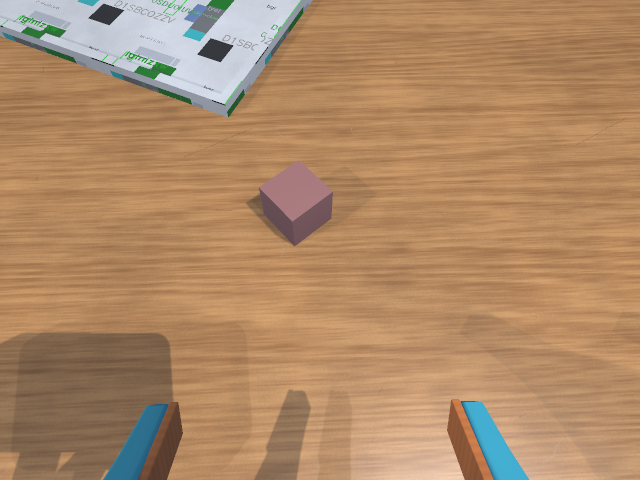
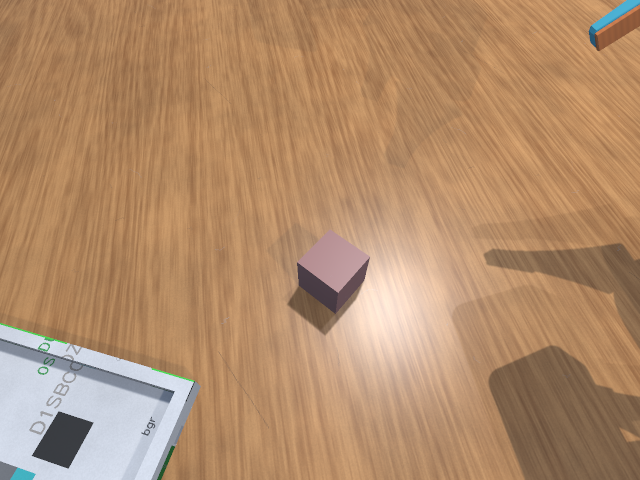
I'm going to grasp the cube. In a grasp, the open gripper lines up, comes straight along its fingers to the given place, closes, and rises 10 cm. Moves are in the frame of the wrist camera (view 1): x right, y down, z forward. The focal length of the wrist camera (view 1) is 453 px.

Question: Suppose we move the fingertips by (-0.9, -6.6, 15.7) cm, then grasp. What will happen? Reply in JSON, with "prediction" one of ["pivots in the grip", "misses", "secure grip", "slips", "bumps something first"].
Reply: {"prediction": "secure grip"}

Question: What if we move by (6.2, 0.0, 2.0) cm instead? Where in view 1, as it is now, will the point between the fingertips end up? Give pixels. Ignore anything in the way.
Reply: (523, 389)

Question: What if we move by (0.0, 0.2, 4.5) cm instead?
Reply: (316, 371)

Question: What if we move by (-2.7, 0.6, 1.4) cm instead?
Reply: (222, 417)

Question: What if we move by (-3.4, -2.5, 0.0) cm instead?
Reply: (182, 316)
